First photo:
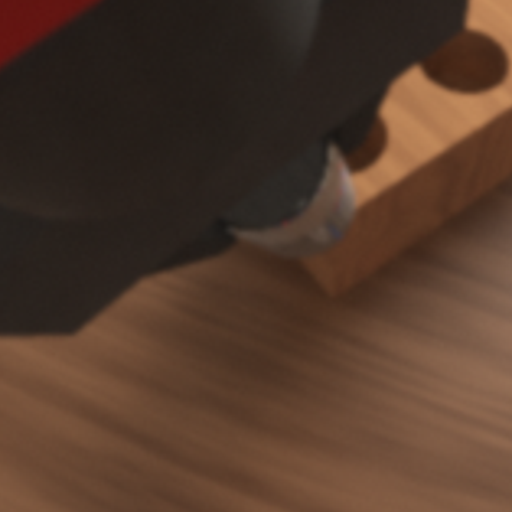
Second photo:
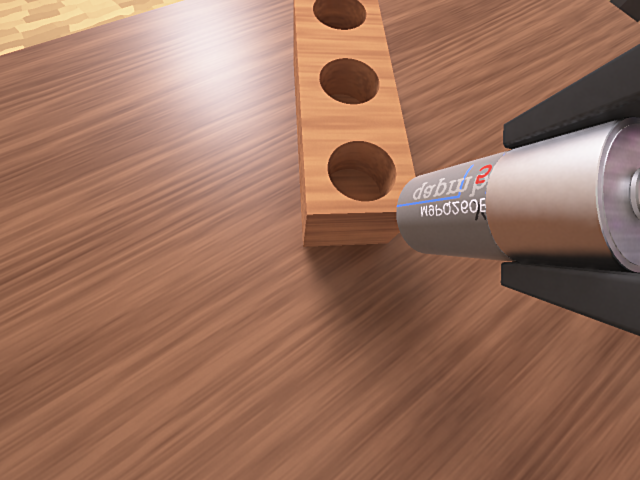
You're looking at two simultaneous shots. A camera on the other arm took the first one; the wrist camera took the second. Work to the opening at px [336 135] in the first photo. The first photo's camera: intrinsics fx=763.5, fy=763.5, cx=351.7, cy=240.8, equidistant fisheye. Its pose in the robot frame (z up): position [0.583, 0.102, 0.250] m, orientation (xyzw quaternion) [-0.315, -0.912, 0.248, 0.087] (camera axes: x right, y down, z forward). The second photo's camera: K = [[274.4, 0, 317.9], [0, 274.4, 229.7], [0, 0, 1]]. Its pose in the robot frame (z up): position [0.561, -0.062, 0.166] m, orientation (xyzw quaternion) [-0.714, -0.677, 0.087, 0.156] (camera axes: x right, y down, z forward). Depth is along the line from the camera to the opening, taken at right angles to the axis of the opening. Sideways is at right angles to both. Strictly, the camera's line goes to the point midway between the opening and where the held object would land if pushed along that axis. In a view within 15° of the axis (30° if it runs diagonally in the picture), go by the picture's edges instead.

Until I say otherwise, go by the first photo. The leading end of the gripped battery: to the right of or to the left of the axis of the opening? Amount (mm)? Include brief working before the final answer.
Lower end at (299, 202), opening at (336, 135)
Gap along the axis ≈ 13.1 mm
Pushed straight in, it lands at (301, 225)
Its miss has a component of 40.2 px to the left
Scale that way ≈ 3.14 px/mm
Offset = 40.2 / 3.14 = 12.8 mm
=> 12.8 mm left
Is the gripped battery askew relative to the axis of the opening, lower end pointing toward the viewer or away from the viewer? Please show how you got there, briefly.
Lower end at (299, 202)
30 mm back along its center line: (280, 183)
If it were straight, that would be at (292, 138)
The difference has a component of 37.4 px toward the viewer
At about 3.13 px/mm, that's 37.4 / 3.13 = 11.9 mm
Its tail end leans asin(11.9 / 30) = 23° that way, so its lower end points away from the viewer
=> away
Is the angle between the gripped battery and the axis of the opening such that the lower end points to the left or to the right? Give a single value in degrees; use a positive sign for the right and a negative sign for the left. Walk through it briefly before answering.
Lower end at (299, 202)
30 mm back along its center line: (280, 183)
If it were straight, that would be at (292, 138)
The difference has a component of 14.2 px to the left
At about 3.9 px/mm, that's 14.2 / 3.9 = 3.6 mm
Its tail end leans asin(3.6 / 30) = 7° that way, so its lower end points to the right
=> 7
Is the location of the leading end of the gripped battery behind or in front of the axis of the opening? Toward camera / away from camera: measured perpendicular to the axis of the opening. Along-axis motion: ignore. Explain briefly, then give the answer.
The first photo: lower end at (299, 202), opening at (336, 135)
The second photo: lower end at (428, 214), opening at (362, 169)
Let g be the gap along the axis, d the offset away from the first photo's camera, and s the offset to the right in the first photo
s ≈ -12.8 mm
In the first photo it looks -19.3 mm out along the axis: 0.62 g + 0.78 d + 0.03 s = -19.3
In the second photo it looks 32.7 mm across the axis (right is positive): -0.99 d + 0.12 s = 32.7
Solving: g = 13.0 mm, d = -34.6 mm
=> in front
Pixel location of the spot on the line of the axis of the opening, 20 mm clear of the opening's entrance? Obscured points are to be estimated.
(336, 95)
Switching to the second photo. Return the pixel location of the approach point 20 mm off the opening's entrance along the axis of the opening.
(373, 143)
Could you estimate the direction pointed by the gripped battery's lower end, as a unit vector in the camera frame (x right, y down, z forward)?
[-0.36, 0.01, 0.93]
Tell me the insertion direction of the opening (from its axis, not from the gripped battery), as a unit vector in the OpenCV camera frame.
[-0.09, 0.34, 0.94]
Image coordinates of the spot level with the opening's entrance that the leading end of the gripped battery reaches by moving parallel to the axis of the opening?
(415, 225)
